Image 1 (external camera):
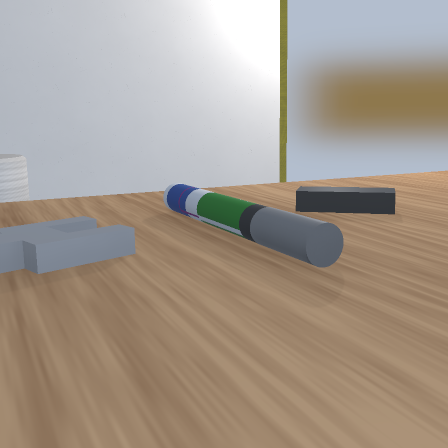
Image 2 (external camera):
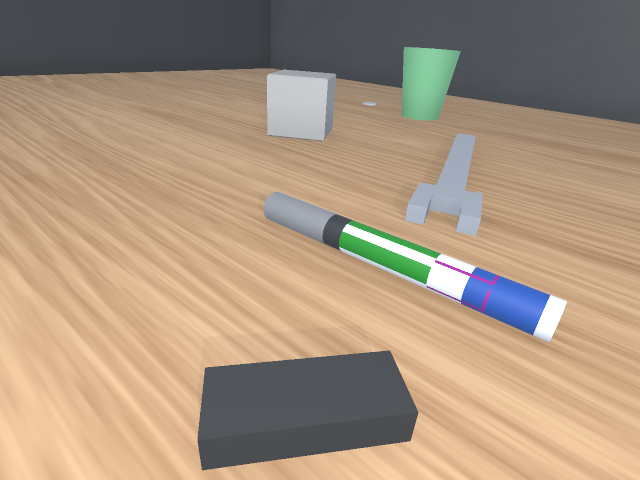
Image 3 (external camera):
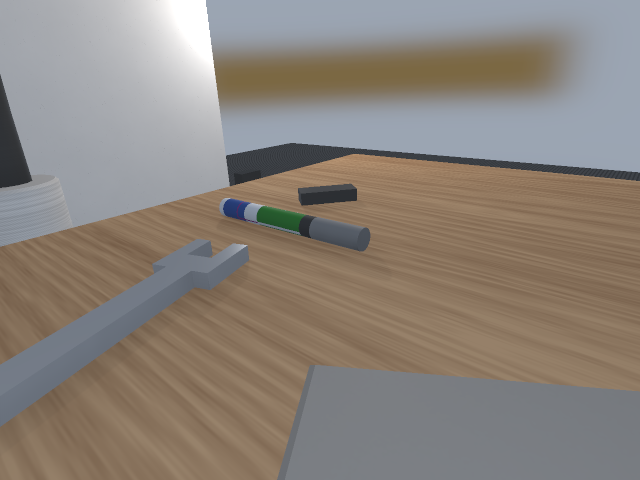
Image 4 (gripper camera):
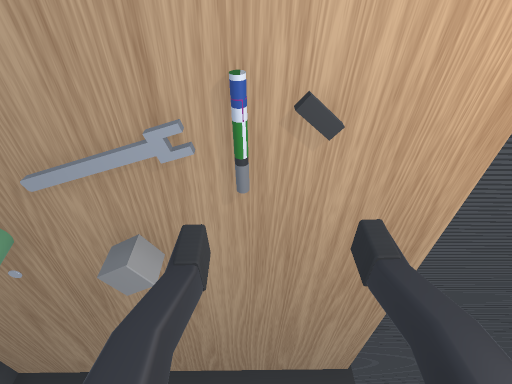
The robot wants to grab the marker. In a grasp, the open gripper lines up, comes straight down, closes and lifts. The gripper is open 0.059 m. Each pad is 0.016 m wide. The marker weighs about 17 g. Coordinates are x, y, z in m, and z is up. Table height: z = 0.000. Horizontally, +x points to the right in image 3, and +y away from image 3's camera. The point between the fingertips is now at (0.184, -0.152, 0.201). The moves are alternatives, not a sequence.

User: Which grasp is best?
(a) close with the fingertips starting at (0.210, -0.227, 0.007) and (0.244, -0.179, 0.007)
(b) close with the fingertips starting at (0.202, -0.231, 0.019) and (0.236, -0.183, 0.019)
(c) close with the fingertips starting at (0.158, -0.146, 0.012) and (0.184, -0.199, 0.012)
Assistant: (a)
